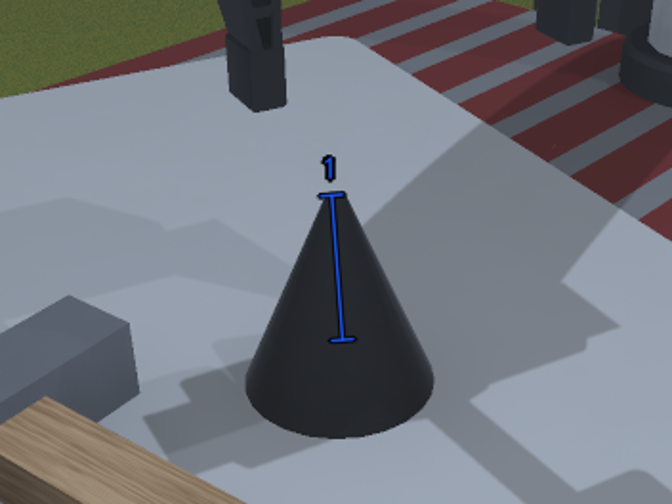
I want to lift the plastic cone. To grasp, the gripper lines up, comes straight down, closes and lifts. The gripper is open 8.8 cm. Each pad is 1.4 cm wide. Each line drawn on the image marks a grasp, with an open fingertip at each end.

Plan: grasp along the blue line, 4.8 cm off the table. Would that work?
Yes.
